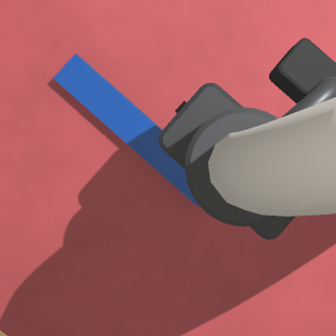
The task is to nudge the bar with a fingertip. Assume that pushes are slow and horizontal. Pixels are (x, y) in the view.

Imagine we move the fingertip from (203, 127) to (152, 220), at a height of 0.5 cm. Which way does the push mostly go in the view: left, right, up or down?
down

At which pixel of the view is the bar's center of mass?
(137, 129)

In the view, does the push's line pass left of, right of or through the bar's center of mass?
Right of it

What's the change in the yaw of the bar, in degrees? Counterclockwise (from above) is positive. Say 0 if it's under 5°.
-39
